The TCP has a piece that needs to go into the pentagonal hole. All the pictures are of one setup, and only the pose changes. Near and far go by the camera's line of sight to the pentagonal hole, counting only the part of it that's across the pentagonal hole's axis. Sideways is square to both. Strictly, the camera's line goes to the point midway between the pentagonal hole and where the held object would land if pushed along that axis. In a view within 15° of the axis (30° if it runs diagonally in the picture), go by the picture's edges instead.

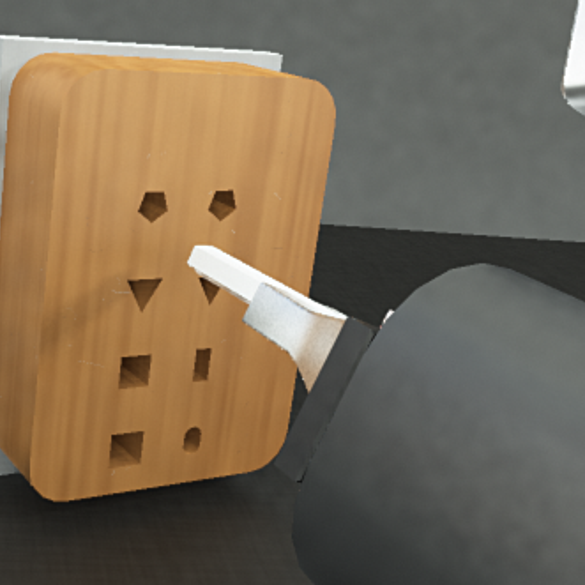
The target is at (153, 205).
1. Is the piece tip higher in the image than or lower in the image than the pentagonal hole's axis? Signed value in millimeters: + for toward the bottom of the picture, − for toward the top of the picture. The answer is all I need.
6.1
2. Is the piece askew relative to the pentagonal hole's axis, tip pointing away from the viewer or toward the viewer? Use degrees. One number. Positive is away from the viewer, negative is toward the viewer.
2
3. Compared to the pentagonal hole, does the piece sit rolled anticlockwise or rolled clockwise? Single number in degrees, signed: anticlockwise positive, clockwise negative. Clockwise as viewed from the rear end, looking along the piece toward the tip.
-3
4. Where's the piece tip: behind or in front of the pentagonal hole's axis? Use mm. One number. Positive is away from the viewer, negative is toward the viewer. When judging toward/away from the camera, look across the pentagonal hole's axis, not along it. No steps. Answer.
11.8
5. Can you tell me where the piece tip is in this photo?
(201, 258)
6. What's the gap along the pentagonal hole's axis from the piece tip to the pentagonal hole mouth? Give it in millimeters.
11.7 mm

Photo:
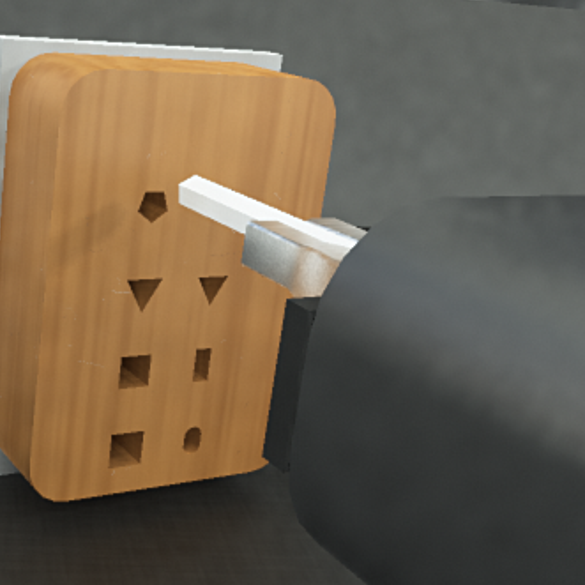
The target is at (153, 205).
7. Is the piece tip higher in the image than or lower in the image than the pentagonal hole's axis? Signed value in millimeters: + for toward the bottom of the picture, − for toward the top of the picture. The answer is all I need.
-6.9
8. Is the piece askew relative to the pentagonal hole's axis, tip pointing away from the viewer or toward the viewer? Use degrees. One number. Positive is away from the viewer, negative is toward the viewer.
0
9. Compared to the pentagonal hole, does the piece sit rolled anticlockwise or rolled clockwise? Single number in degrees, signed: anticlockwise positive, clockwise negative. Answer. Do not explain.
27
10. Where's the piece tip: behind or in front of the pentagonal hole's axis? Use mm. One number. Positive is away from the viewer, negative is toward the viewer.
0.5
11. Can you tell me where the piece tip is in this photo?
(191, 191)
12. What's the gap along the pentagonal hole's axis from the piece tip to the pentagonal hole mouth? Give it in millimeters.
11.5 mm

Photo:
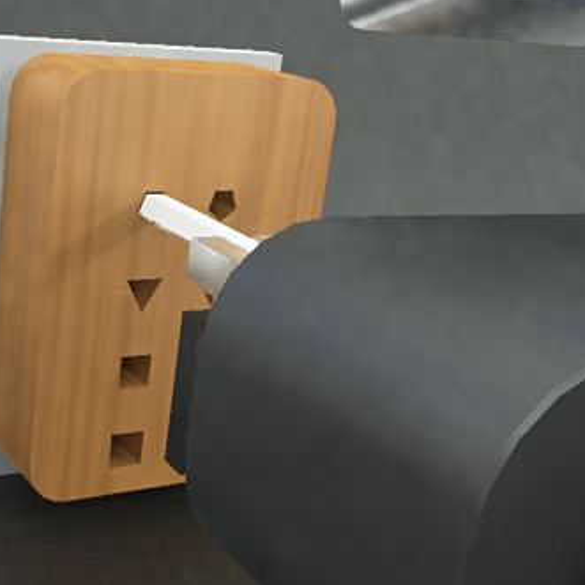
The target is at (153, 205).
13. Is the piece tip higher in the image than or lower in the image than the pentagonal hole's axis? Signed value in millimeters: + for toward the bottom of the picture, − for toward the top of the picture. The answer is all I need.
0.4
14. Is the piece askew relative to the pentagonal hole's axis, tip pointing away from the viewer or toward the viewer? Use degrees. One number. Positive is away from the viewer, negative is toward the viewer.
2
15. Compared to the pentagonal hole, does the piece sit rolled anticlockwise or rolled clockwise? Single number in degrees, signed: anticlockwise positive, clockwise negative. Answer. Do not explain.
0
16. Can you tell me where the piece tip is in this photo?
(153, 207)
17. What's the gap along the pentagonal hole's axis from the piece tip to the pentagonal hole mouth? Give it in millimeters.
0.3 mm

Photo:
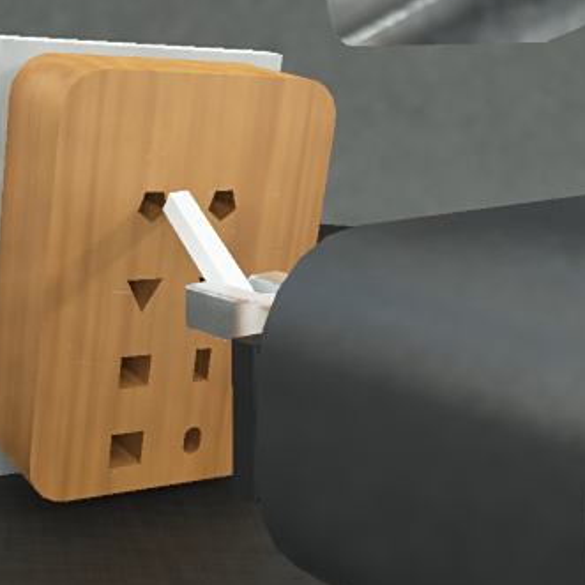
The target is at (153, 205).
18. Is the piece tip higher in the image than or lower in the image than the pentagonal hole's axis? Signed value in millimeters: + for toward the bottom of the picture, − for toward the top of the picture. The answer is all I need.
-3.1
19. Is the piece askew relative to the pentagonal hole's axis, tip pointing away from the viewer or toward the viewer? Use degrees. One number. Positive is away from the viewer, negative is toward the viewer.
0
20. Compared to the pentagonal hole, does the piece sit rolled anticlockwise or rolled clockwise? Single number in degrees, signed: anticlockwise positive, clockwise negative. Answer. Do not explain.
11
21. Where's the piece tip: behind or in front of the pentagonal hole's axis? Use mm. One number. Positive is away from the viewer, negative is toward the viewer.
4.3
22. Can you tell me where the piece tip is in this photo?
(177, 203)
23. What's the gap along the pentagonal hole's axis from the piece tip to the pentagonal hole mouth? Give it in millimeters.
2.8 mm
